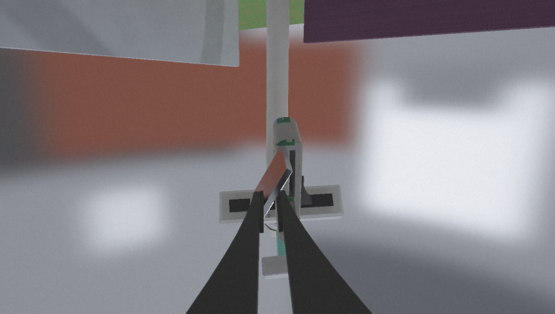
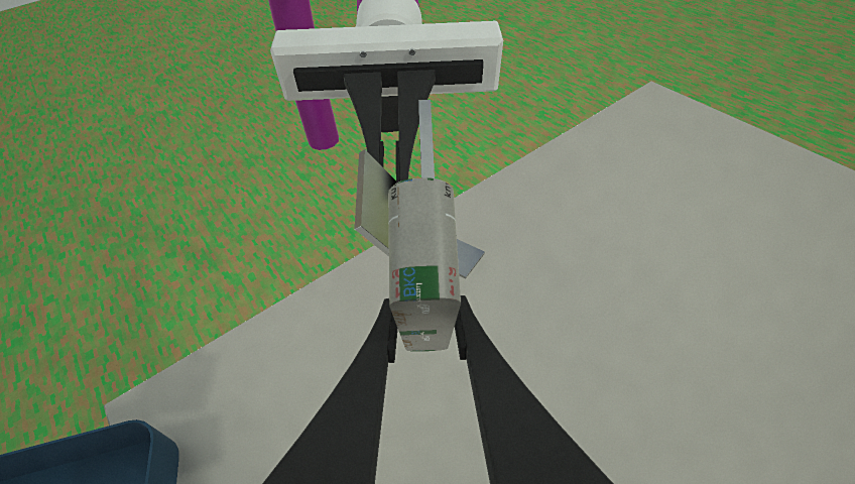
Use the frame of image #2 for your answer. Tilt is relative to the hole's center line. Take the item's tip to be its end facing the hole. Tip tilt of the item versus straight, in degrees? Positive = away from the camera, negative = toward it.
-18.4°
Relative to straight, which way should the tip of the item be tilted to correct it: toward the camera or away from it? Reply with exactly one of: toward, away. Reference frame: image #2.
away
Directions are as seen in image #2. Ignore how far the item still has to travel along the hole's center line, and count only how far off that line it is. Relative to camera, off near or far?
Far
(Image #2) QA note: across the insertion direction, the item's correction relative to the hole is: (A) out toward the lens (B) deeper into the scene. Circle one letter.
A
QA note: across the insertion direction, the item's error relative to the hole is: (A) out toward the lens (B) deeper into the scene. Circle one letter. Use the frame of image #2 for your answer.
B
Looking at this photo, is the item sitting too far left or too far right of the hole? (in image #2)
It's sitting too far left.
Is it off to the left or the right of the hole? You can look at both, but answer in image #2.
left
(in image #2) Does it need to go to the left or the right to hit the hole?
right
